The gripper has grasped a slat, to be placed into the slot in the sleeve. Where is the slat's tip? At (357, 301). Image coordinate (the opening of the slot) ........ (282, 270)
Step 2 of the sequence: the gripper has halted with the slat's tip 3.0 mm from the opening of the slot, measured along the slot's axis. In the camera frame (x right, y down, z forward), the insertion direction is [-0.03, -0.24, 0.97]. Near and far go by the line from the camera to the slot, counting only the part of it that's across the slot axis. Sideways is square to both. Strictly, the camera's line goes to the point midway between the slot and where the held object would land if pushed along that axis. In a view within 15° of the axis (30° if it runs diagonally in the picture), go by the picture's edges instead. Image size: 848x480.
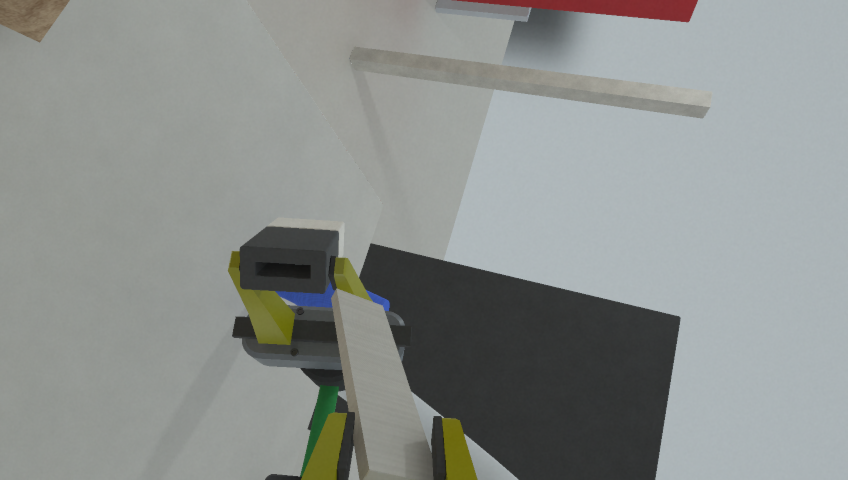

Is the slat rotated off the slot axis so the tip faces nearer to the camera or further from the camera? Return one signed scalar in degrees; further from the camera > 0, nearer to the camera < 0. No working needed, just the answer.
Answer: -3

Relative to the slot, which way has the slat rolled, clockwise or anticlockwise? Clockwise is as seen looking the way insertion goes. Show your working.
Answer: Across its tip, its midline runs from (333, 293) to (380, 310)
Matched to the slot, that would run from (331, 302) to (383, 300)
So it's rolled about 25° clockwise
=> Clockwise

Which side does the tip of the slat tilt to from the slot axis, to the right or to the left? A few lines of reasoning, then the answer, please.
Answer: Tip at (357, 301)
50 mm back along its center line: (377, 384)
If it were straight, that would be at (340, 361)
The difference has a component of 44.4 px to the right
At about 3.29 px/mm, that's 44.4 / 3.29 = 13.5 mm
Its tail end leans asin(13.5 / 50) = 16° that way, so its tip points to the left
=> Left

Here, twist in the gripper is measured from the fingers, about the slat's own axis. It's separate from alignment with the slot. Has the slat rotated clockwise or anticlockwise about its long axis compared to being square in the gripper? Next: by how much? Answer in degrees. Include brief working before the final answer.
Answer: Across its tip, its midline runs from (333, 293) to (380, 310)
Square in the fingers, that would run from (331, 303) to (383, 300)
So it's rolled about 26° clockwise
=> 26 degrees clockwise
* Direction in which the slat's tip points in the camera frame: [-0.24, -0.40, 0.89]
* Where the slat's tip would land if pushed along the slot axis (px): (358, 299)
